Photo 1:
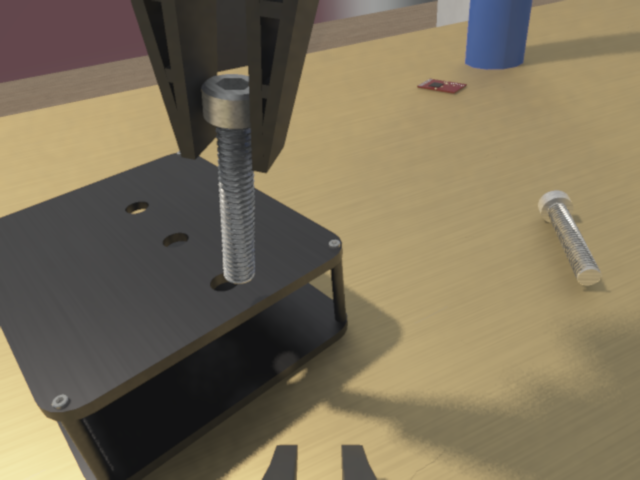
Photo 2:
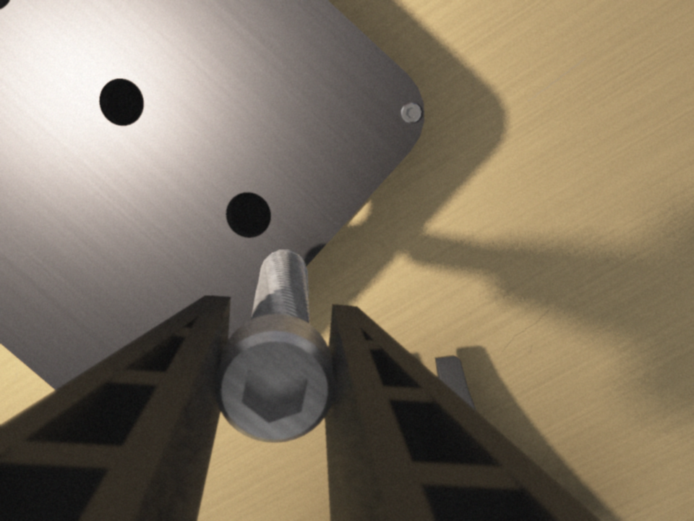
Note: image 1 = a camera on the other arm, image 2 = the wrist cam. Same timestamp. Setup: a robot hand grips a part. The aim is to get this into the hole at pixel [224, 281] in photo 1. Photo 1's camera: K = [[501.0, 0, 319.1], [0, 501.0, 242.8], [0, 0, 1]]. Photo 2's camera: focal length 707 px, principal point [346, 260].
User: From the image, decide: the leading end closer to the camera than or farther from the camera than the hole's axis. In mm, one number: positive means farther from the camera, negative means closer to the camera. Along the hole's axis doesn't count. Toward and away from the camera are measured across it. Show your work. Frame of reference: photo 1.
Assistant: Photo 1: leading end at [239, 274], hole at [224, 281]
Photo 2: leading end at [284, 271], hole at [248, 215]
Let g be the gap along the axis, d the offset away from photo 1's camera, and s the offset to the right in photo 1
s ≈ 5.2 mm
In photo 1 it looks 1.2 mm out along the axis: 0.79 g + 0.61 d - 0.01 s = 1.2
In photo 2 it looks 14.1 mm across the axis (down is positive): -0.99 d + 0.12 s = 14.1
Solving: g = 12.1 mm, d = -13.6 mm
Answer: -13.6
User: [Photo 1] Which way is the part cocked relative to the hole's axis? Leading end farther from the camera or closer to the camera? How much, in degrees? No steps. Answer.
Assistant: Farther, 5°
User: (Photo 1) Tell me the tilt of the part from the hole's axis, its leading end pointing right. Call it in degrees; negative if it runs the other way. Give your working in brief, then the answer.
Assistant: Leading end at [239, 274]
50 mm back along its center line: [235, 130]
If it were straight, that would be at [206, 126]
The difference has a component of 26.7 px right
At about 3.87 px/mm, that's 26.7 / 3.87 = 6.9 mm
Its back end leans asin(6.9 / 50) = 8° that way, so its leading end points left
Answer: -8
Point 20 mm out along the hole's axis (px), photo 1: [213, 235]
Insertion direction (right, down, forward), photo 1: [0.08, 0.81, 0.58]
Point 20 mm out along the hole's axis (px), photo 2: [225, 229]
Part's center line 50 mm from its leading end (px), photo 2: [277, 356]
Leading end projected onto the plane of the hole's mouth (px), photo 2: [293, 259]
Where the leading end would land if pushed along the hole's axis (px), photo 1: [245, 302]
